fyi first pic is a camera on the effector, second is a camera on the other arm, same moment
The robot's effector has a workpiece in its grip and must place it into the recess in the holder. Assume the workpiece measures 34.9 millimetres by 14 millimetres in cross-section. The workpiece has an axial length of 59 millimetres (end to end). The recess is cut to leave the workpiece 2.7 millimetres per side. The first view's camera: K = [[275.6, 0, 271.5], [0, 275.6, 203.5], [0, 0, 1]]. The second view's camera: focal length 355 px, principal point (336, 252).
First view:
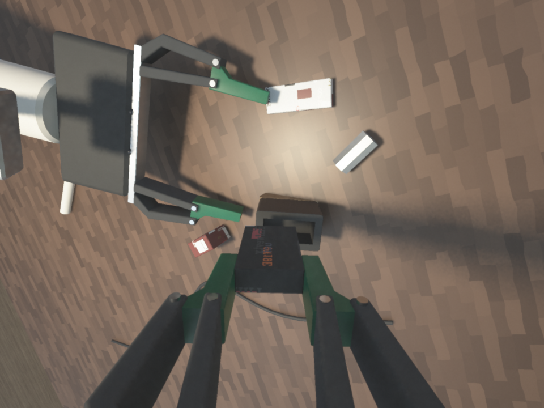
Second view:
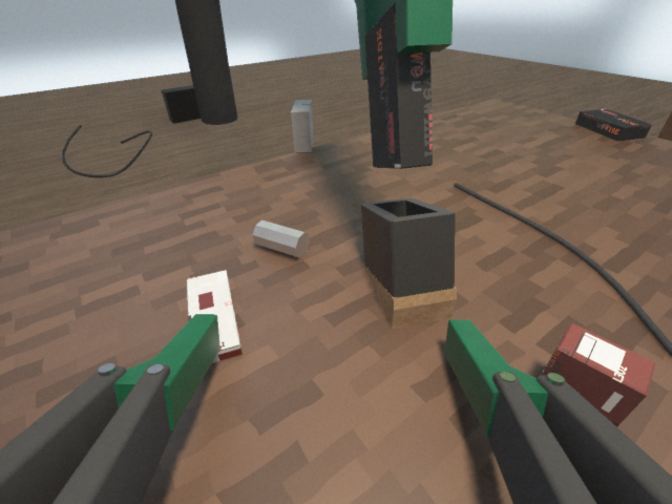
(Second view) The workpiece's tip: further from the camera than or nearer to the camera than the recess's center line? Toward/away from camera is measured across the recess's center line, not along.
Nearer
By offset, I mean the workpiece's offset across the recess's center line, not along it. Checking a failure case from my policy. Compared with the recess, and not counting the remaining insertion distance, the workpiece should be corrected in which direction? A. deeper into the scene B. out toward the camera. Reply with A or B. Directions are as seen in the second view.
A
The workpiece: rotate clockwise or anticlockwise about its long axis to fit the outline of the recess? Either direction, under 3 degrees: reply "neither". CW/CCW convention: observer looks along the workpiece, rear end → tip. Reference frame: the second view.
neither
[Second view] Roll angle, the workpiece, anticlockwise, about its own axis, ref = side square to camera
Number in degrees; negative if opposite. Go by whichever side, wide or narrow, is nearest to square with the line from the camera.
+23
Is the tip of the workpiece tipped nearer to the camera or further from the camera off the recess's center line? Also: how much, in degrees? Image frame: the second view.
2 degrees nearer
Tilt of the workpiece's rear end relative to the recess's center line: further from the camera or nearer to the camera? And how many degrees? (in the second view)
2 degrees further
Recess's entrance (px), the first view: (288, 231)
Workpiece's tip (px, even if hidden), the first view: (270, 234)
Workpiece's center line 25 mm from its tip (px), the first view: (269, 251)
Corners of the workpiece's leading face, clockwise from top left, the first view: (246, 225), (294, 226), (293, 243), (246, 242)
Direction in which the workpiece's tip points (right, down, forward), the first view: [0.00, -0.30, 0.95]
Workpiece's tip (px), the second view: (400, 166)
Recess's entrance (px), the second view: (402, 207)
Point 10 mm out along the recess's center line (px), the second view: (401, 187)
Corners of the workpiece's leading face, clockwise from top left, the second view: (374, 167), (398, 165), (430, 165), (401, 168)
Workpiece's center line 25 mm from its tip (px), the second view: (397, 107)
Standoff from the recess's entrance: 22 mm
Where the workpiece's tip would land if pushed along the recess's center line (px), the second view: (401, 213)
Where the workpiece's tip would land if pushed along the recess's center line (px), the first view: (271, 223)
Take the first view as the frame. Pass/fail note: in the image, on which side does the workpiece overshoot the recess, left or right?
Left
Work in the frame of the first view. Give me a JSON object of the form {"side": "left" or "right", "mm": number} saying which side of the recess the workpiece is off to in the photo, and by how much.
{"side": "left", "mm": 13}
